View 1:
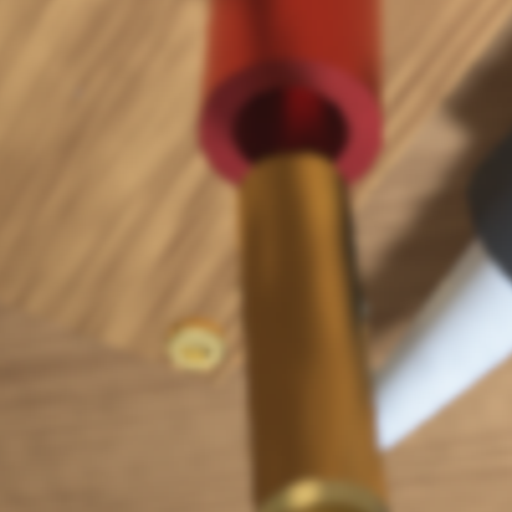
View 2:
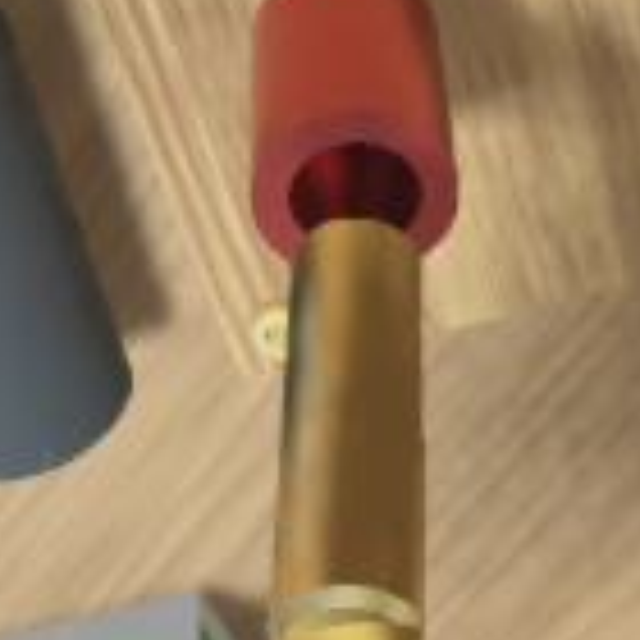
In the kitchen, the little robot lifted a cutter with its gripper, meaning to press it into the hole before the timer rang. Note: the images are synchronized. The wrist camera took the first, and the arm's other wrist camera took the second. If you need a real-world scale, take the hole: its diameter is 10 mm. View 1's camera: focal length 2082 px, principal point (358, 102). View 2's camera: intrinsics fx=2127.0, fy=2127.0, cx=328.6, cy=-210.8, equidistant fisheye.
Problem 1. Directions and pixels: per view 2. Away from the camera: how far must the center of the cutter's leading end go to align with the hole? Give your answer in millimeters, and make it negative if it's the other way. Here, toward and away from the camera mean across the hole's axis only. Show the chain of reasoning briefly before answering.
View 2: leading end at (356, 259), hole at (355, 197)
View 1: leading end at (291, 191), hole at (290, 132)
Let g be the gap along the axis, d the offset away from view 2's camera, and s the offset to the right in view 2
s ≈ -0.2 mm
In view 2 it looks 4.5 mm out along the axis: 0.59 g + 0.81 d = 4.5
In view 1 it looks 4.7 mm out along the axis: 0.64 g - 0.59 d - 0.49 s = 4.7
Solving: g = 7.4 mm, d = 0.2 mm
So: -0.2
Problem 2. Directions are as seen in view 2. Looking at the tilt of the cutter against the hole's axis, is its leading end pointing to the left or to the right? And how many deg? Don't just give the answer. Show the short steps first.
Leading end at (356, 259)
30 mm back along its center line: (348, 579)
If it were straight, that would be at (376, 558)
The difference has a component of 29.6 px to the left
At about 16.56 px/mm, that's 29.6 / 16.56 = 1.8 mm
Its rear end leans asin(1.8 / 30) = 3° that way, so its leading end points to the right
So: 3° right
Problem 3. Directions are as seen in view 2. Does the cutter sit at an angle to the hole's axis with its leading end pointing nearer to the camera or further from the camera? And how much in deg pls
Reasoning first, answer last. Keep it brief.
Leading end at (356, 259)
30 mm back along its center line: (348, 579)
If it were straight, that would be at (376, 558)
The difference has a component of 20.9 px further from the camera
At about 11.26 px/mm, that's 20.9 / 11.26 = 1.9 mm
Its rear end leans asin(1.9 / 30) = 4° that way, so its leading end points nearer to the camera
So: 4° nearer
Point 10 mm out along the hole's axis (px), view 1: (287, 213)
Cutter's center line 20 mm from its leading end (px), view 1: (308, 372)
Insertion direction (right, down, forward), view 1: [0.00, -0.63, 0.78]
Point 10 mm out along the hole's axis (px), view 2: (361, 280)
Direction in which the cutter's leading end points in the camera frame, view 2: [0.03, -0.48, 0.88]
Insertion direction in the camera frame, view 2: [-0.03, -0.42, 0.91]
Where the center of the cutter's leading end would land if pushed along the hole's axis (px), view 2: (352, 199)
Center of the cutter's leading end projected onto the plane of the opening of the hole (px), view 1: (294, 133)
